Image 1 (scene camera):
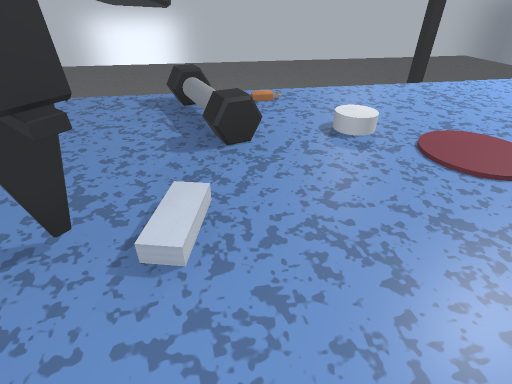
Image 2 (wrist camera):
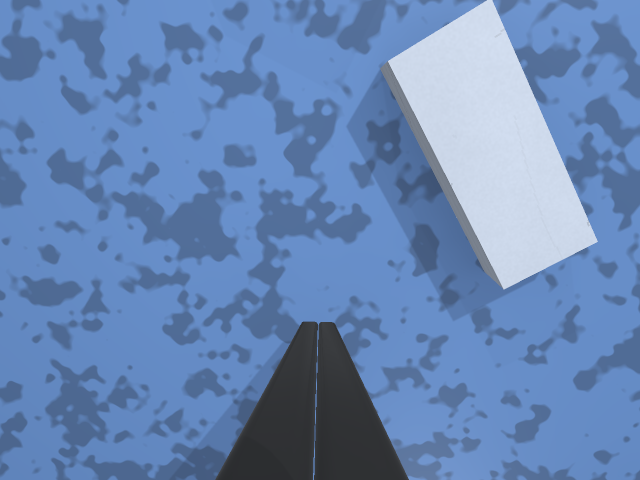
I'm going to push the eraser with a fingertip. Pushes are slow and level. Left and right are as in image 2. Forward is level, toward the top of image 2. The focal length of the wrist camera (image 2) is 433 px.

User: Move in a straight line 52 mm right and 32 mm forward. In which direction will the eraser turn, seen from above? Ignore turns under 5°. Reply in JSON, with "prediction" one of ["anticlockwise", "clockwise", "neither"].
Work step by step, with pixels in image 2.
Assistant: The push goes from (317, 335) to (537, 213).
In image 2, it goes mostly right.
The center of mass is at (487, 154).
The push's line passes below the center of mass.
Pushing right, below the center of mass, turns it counterclockwise.
Answer: {"prediction": "anticlockwise"}

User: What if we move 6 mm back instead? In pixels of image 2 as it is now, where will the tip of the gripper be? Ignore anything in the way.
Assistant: (318, 357)

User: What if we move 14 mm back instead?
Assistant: (318, 382)
